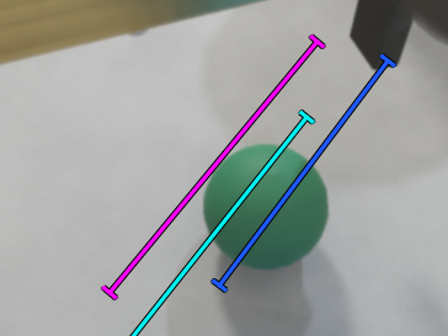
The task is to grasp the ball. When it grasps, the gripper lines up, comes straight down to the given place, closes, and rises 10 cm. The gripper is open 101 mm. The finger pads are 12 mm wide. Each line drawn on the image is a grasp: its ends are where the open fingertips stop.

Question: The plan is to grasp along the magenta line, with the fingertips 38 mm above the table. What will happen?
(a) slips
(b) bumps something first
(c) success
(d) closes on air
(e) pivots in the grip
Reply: d
